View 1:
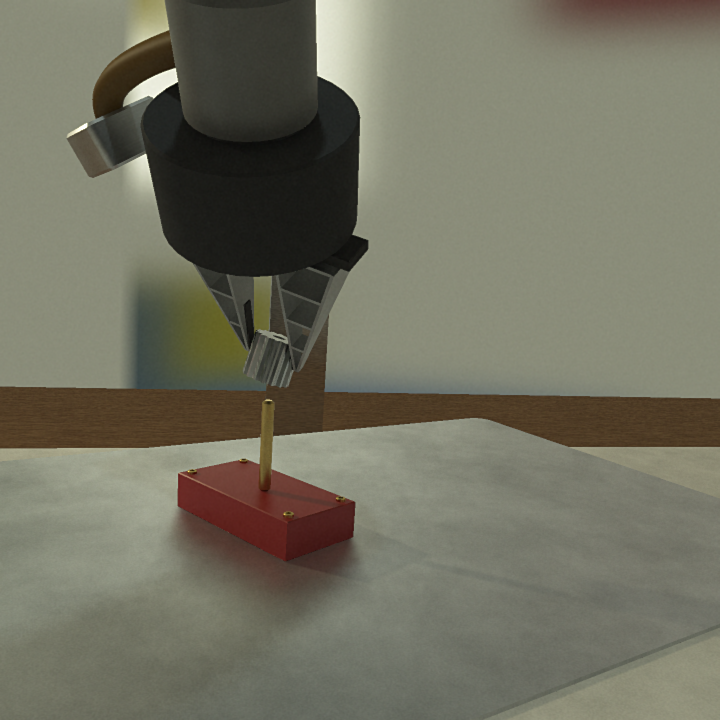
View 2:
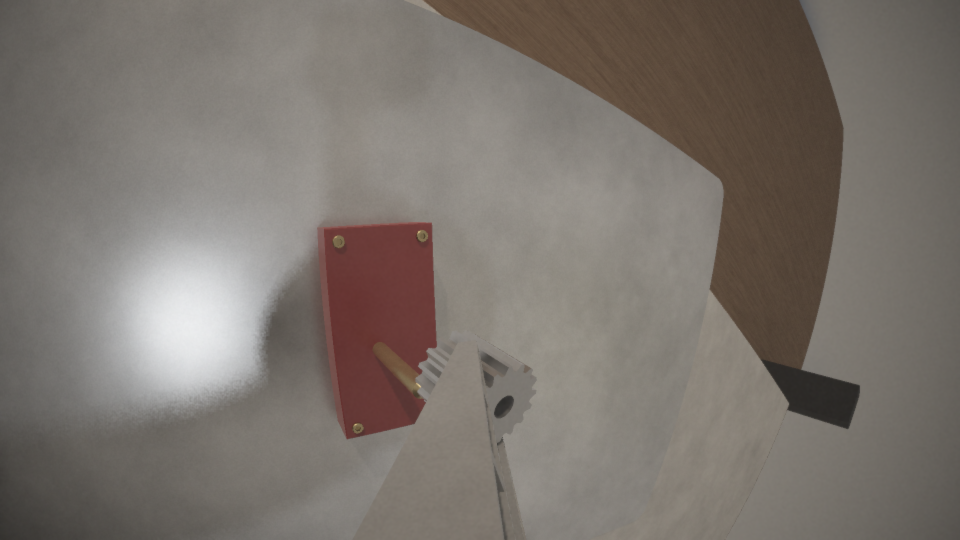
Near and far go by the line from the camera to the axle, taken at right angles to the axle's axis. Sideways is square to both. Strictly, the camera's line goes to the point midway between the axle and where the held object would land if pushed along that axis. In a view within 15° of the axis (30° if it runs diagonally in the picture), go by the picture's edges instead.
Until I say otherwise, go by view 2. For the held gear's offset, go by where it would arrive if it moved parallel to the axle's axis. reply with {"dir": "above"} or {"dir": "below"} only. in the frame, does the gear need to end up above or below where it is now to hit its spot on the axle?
{"dir": "below"}
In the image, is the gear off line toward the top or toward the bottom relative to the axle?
Toward the top
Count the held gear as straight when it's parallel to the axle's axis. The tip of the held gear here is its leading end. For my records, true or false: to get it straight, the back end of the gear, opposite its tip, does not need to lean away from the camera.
True
